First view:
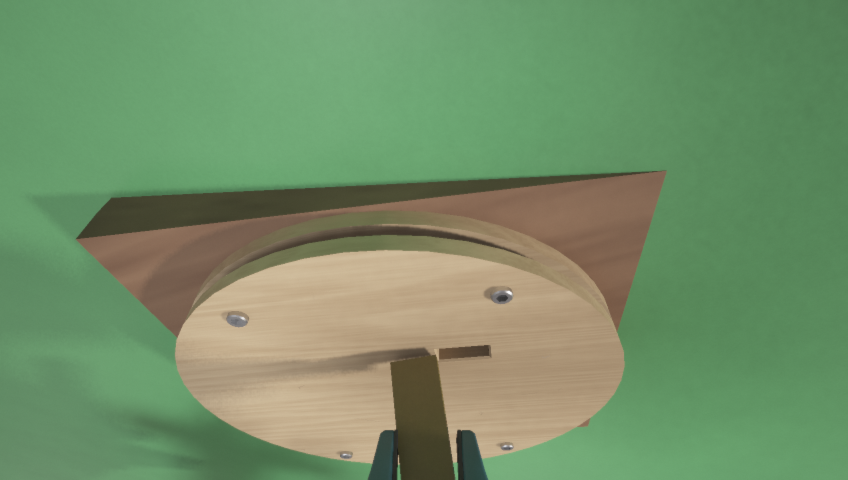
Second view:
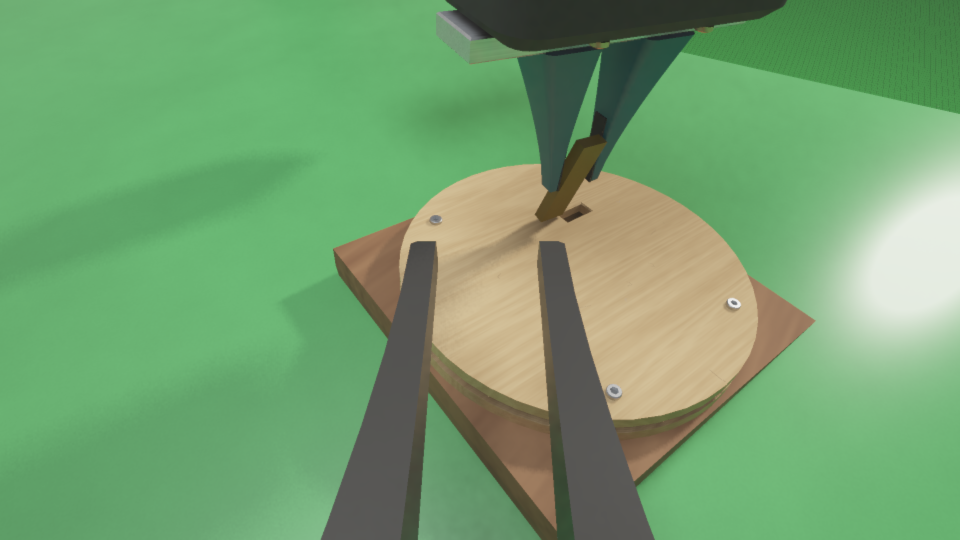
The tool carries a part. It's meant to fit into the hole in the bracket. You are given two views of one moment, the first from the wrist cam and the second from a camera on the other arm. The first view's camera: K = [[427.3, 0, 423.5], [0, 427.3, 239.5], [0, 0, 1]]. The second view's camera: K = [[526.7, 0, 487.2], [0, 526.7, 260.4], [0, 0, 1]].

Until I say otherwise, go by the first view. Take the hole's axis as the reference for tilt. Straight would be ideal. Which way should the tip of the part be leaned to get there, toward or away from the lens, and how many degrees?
Away from the lens, 13°
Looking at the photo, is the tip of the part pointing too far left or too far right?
It's pointing too far left.
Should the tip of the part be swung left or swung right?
It should be swung right.
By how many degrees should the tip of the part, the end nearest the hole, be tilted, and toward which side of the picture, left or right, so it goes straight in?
7° to the right
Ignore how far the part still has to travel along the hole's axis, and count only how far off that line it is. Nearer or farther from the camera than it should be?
nearer
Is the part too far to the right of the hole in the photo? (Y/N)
N
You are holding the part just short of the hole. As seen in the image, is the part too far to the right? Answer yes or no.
No
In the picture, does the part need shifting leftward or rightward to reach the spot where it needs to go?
It needs shifting rightward.
